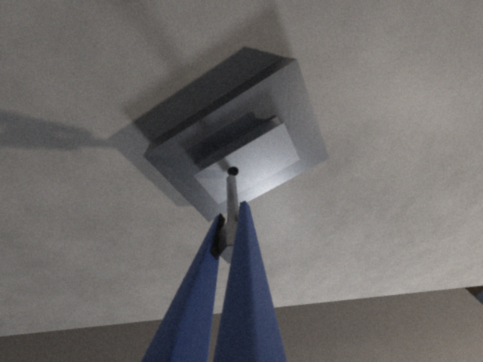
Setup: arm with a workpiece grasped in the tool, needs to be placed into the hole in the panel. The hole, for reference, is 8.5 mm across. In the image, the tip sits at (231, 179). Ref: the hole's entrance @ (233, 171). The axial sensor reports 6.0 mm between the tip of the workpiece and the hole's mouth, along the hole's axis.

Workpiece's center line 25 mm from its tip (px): (232, 200)
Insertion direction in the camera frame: [-0.16, -0.55, 0.82]
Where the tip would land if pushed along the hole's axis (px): (230, 174)
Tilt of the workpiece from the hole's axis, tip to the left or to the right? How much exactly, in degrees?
Right, 4.7°
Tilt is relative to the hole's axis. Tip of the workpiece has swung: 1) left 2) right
2
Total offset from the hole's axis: 4 mm
